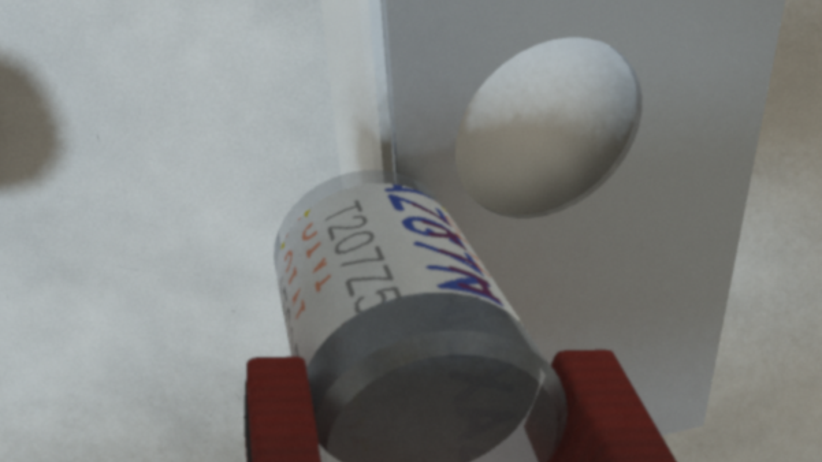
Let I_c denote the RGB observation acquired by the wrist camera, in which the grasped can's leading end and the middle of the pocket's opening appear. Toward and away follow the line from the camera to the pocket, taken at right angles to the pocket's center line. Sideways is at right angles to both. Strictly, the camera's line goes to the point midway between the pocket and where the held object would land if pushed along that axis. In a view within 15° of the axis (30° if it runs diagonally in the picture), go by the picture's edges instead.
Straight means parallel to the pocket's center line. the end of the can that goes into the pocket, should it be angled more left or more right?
left
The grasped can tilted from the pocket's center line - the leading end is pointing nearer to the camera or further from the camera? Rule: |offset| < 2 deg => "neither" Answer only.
further
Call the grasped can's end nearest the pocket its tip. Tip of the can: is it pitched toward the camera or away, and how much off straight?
Away, 5°
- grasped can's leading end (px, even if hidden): x=360, y=246
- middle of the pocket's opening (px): x=548, y=133
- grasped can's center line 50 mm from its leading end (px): x=438, y=438
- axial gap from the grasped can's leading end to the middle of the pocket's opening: 1.7 mm
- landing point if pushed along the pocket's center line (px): x=357, y=241
